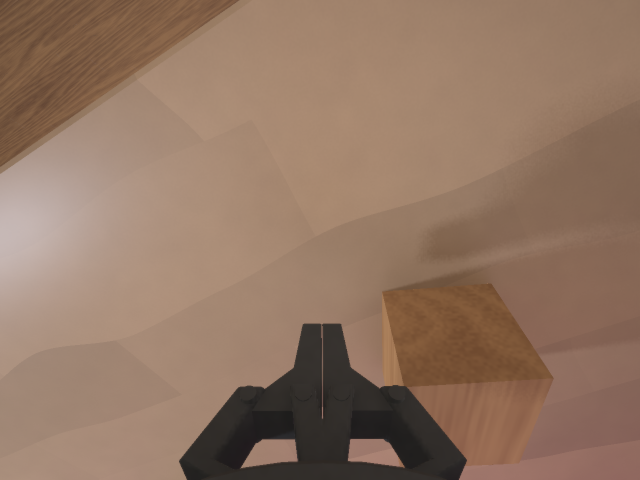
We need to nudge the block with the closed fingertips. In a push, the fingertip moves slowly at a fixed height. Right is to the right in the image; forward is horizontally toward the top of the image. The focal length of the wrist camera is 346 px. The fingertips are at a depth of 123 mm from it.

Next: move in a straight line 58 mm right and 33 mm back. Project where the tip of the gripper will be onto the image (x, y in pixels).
(465, 394)

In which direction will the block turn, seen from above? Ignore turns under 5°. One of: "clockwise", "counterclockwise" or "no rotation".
clockwise
